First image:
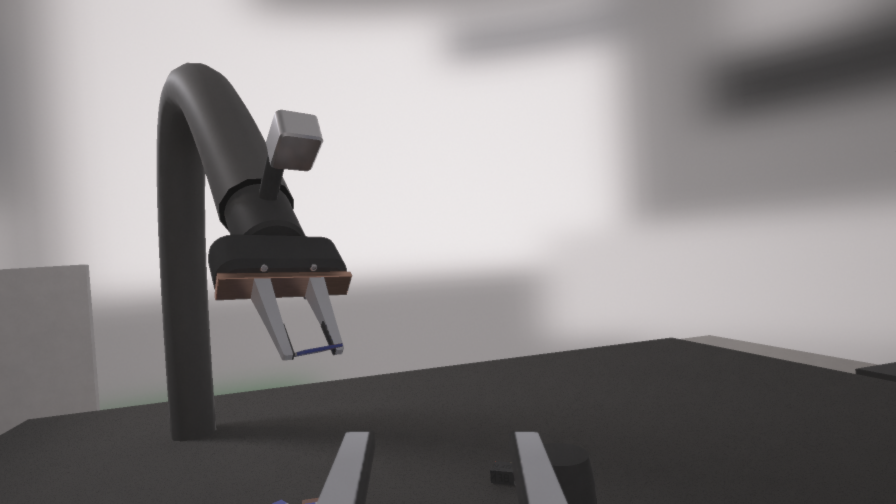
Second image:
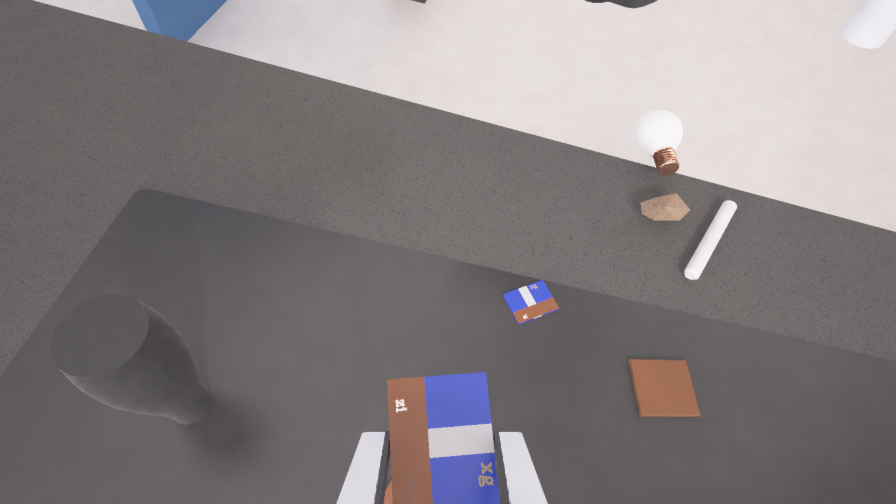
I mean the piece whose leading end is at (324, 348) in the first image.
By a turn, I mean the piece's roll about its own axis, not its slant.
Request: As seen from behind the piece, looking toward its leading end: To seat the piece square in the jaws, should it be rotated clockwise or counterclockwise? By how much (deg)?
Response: Counterclockwise, 4 degrees

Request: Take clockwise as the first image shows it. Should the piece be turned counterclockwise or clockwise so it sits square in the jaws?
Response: Clockwise
